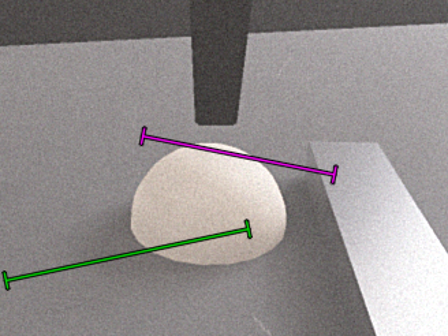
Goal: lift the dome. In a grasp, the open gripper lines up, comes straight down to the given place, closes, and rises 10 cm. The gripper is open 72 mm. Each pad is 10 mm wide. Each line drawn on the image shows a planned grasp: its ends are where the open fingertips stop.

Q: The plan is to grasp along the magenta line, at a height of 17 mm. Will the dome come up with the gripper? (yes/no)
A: no
